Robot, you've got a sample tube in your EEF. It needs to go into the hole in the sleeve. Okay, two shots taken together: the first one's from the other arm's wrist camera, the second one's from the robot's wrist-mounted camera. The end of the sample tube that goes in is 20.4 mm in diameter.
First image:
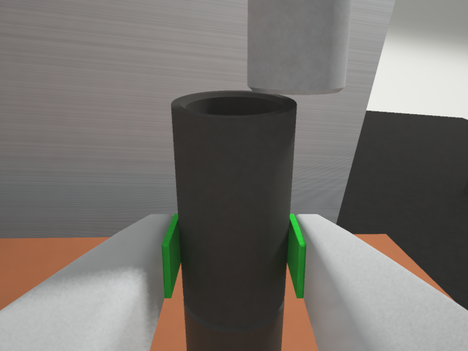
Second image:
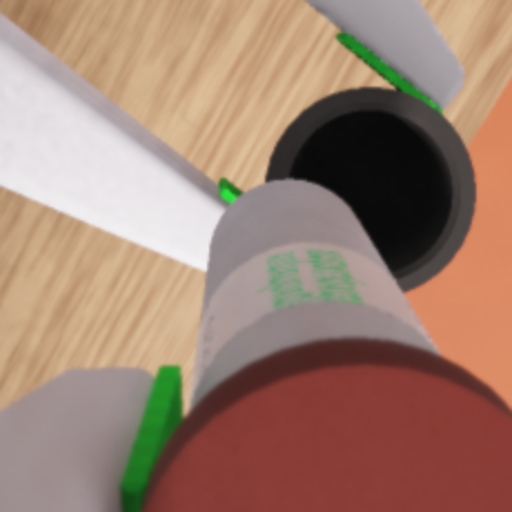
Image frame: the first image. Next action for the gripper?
Swing the sample tube's back end 5° towards the camera, pivoting on its tip. Shift the sample tube 13.2 mm left and 2.2 mm away from the camera. Then push it straight in.
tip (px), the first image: (295, 90)
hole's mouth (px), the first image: (233, 102)
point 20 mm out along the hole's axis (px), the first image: (233, 4)
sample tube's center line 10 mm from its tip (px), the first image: (297, 40)
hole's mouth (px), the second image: (370, 193)
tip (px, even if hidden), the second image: (287, 257)
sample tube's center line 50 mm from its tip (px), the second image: (305, 338)
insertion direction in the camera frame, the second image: [-0.01, -0.08, 1.00]
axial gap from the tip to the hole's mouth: 3.2 mm
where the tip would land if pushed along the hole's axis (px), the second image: (288, 254)
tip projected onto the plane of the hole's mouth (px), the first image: (294, 105)
